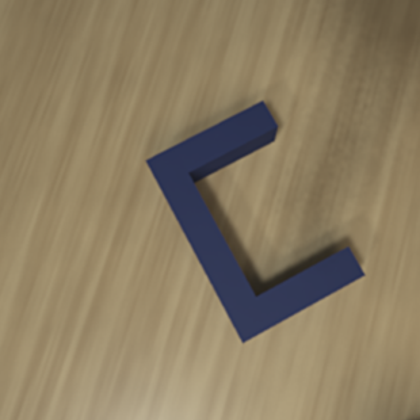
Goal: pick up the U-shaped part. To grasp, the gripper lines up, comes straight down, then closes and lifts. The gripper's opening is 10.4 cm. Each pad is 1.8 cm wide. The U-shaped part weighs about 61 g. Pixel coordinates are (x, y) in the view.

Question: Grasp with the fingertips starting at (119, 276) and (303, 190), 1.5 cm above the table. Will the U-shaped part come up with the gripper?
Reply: Yes.
